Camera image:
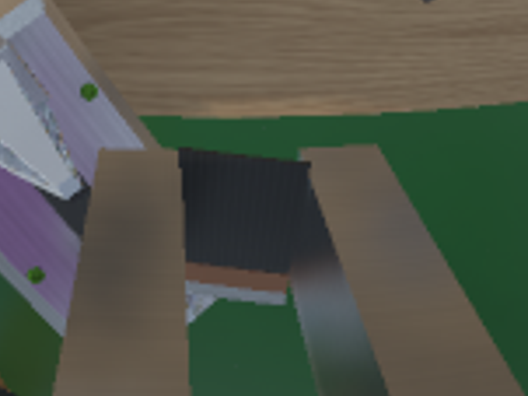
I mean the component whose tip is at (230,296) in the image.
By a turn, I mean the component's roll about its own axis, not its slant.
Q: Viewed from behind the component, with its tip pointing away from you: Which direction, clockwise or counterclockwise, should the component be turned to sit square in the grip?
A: counterclockwise
